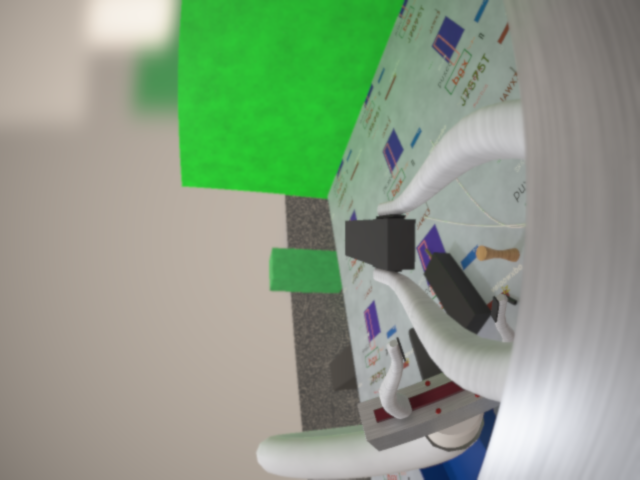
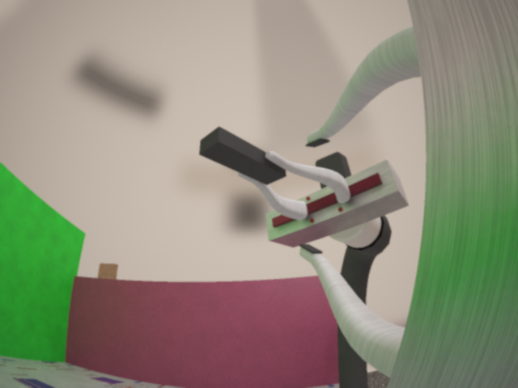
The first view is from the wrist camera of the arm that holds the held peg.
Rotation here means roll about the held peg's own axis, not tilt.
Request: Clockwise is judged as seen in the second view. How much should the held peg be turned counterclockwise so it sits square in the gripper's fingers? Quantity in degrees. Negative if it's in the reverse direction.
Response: 4
